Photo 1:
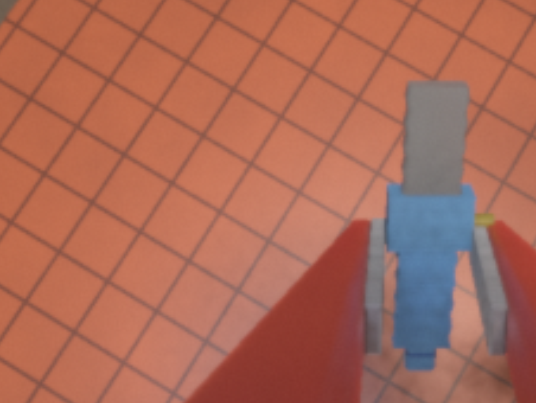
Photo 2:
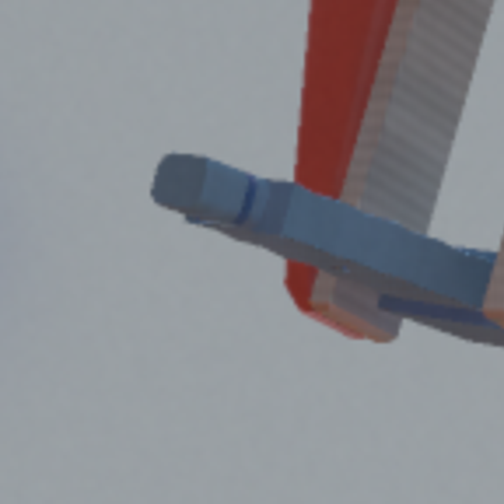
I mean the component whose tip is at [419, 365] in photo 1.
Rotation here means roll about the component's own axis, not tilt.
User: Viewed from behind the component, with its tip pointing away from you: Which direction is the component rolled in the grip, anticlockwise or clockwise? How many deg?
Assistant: 5.4° anticlockwise
